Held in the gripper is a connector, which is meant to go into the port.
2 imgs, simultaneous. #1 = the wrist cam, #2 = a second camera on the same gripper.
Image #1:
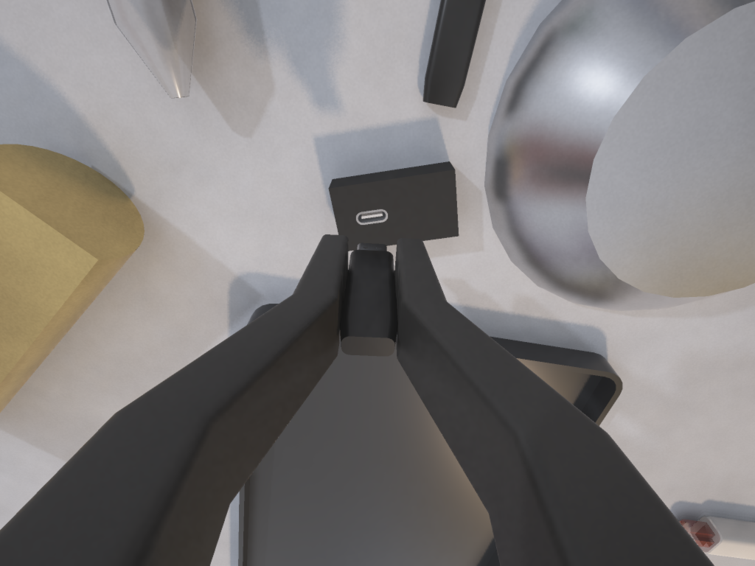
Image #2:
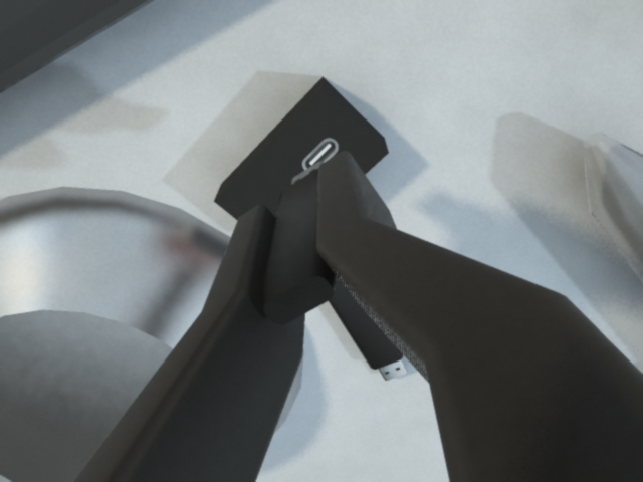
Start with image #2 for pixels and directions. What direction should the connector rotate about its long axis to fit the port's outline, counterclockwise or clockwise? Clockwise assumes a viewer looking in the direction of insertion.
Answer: counterclockwise
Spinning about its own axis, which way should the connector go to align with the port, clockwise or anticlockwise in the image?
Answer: It should go anticlockwise.
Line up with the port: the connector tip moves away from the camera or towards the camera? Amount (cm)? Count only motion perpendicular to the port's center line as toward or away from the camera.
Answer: 0.20 cm away
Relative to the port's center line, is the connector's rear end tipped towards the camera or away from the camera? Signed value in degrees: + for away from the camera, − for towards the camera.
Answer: 0
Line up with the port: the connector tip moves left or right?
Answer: right
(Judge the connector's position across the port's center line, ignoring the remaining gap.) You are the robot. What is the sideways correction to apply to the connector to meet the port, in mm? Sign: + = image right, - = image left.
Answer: +2.2 mm
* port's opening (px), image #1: [371, 217]
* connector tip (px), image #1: [372, 247]
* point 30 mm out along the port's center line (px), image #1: [369, 259]
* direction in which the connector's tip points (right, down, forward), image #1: [0.01, -0.50, 0.87]
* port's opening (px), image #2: [320, 155]
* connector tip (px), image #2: [309, 174]
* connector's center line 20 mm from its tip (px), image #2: [305, 219]
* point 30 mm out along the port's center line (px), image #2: [318, 213]
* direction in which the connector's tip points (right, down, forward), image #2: [0.01, -0.49, 0.87]
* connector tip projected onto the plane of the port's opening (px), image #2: [311, 147]
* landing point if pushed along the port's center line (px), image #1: [373, 225]
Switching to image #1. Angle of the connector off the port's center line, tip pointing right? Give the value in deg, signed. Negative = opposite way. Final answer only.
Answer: 0
